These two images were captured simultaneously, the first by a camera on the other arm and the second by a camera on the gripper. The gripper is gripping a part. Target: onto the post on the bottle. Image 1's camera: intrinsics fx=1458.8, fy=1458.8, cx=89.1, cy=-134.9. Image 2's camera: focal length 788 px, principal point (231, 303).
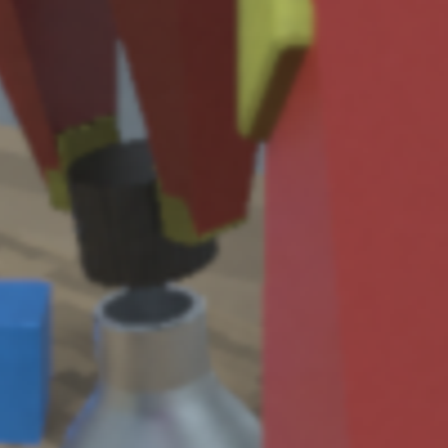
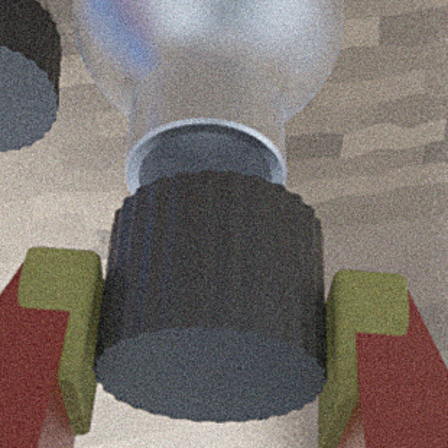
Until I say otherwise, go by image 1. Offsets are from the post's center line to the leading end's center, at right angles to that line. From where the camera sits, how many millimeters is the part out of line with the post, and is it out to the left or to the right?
2 mm, to the right

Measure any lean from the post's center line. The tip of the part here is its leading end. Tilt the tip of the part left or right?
Left

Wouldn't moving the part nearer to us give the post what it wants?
No
